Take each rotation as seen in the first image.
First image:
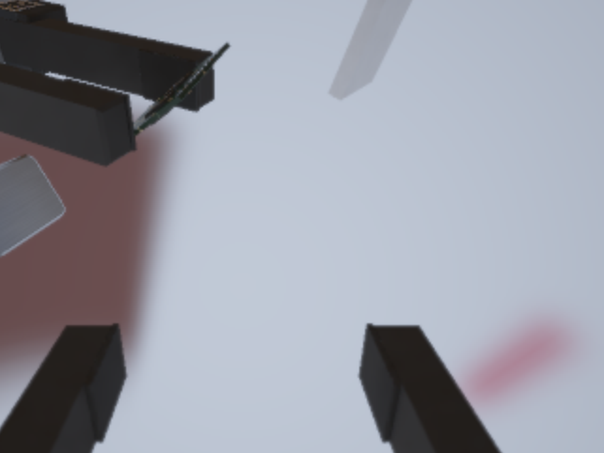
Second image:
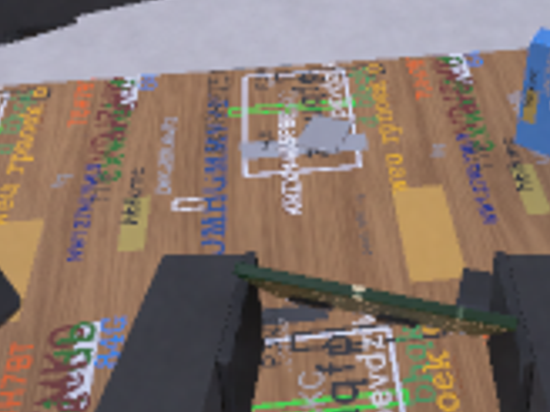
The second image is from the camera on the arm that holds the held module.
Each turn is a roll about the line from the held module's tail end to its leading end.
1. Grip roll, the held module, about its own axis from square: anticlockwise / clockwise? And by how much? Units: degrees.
11 deg anticlockwise
